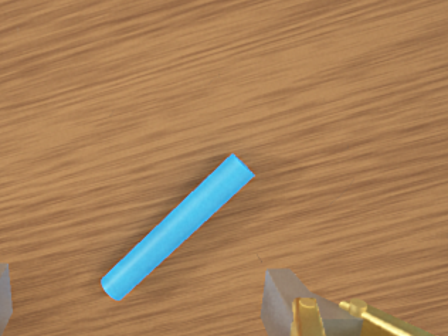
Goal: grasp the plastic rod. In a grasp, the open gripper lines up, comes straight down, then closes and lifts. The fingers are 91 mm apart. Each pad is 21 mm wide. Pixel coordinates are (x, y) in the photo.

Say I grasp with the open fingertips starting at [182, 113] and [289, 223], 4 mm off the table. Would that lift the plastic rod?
Yes
